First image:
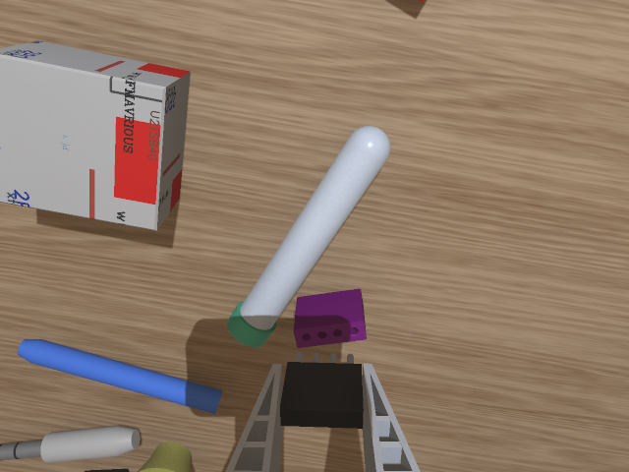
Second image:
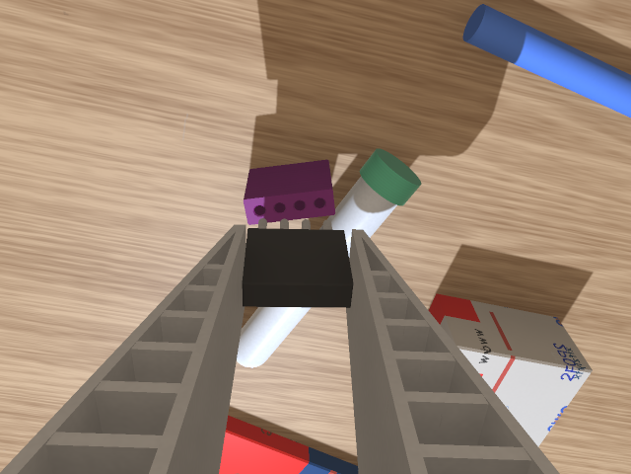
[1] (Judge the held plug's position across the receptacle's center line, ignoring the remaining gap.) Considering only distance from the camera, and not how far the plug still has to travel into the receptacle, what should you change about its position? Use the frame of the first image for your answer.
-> Move it closer to the camera

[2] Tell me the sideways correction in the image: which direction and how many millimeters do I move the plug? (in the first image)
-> Right, 1.4 mm

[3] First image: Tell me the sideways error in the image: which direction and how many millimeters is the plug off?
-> Left, 1.4 mm

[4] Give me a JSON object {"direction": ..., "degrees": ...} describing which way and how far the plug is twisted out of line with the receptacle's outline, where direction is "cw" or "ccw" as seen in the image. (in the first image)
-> {"direction": "cw", "degrees": 9.7}

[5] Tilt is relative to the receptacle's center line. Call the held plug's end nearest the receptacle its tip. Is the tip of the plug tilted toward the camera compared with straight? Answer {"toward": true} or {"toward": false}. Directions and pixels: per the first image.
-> {"toward": false}

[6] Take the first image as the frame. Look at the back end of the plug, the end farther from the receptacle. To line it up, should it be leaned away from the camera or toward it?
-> Away

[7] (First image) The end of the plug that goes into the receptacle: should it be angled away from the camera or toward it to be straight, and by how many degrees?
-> Toward the camera, 2.9°
